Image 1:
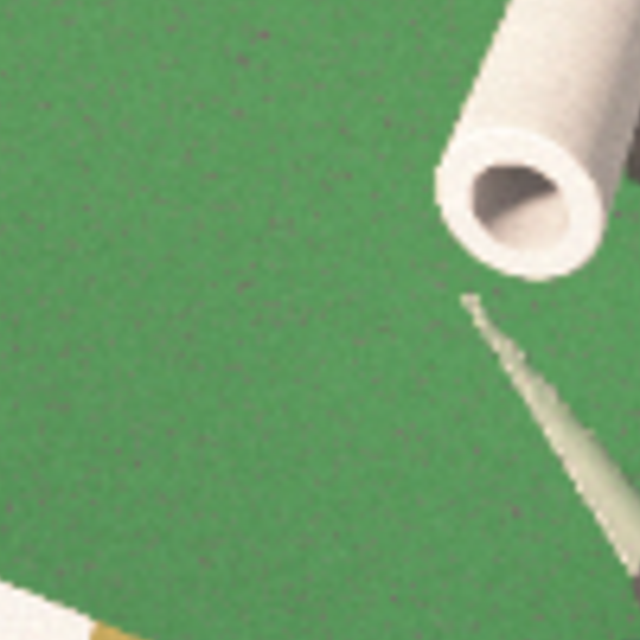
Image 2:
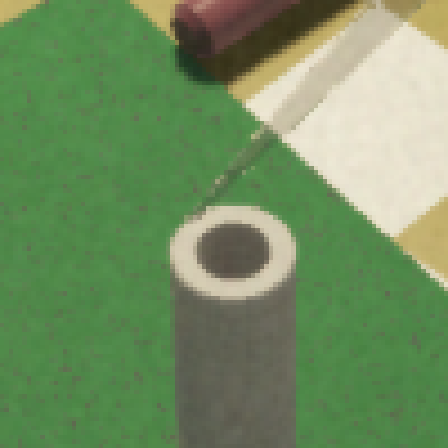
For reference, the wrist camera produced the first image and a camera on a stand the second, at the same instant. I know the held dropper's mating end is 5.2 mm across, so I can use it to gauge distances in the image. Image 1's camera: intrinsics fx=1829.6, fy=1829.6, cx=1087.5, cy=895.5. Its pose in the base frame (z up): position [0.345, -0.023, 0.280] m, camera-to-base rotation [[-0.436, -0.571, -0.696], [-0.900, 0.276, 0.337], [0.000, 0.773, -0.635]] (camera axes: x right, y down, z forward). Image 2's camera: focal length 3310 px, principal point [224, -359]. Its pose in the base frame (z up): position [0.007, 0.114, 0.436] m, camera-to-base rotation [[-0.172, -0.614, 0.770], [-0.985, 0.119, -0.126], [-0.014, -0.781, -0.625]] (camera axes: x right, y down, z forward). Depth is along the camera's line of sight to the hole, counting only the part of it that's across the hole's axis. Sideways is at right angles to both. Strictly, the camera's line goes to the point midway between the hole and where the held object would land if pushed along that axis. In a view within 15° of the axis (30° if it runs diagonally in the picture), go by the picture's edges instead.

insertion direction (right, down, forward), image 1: [0.00, -0.77, 0.63]
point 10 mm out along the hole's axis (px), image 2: [232, 197]
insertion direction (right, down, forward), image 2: [0.01, 0.78, 0.62]
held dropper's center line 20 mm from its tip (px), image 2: [272, 132]
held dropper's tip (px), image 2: [190, 220]
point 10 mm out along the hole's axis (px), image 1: [499, 264]
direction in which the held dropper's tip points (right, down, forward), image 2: [-0.50, 0.63, 0.60]
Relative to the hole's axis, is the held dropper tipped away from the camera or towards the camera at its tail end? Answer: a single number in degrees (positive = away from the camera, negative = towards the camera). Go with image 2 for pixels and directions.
-5.5
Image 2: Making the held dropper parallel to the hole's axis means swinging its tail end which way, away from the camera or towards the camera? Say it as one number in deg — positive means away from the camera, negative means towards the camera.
5.5
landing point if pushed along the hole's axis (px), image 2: [191, 269]
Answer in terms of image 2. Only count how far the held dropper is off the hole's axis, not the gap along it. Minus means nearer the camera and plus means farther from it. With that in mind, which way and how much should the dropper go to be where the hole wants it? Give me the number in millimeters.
+2.8 mm
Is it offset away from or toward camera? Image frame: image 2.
Toward
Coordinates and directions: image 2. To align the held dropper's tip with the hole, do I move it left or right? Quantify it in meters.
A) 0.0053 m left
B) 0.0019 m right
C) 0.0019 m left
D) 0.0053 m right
D
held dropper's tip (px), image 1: [468, 299]
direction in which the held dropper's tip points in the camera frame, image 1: [-0.51, -0.62, 0.60]
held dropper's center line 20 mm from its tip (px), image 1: [536, 392]
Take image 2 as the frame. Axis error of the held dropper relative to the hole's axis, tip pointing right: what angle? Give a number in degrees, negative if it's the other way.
-30.6
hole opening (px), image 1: [520, 208]
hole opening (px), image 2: [233, 251]
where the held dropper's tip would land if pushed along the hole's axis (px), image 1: [488, 247]
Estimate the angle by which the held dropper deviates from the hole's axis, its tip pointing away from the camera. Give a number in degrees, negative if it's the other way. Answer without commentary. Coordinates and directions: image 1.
20.6
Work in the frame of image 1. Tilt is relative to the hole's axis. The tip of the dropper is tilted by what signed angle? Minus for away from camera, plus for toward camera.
-20.6°
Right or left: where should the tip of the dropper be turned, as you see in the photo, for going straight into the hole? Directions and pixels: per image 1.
right
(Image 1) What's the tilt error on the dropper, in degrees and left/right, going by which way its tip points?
23.8° left
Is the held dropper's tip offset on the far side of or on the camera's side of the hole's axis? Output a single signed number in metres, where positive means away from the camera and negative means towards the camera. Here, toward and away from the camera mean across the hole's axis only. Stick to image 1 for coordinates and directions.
0.0058
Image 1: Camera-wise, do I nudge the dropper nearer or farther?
nearer
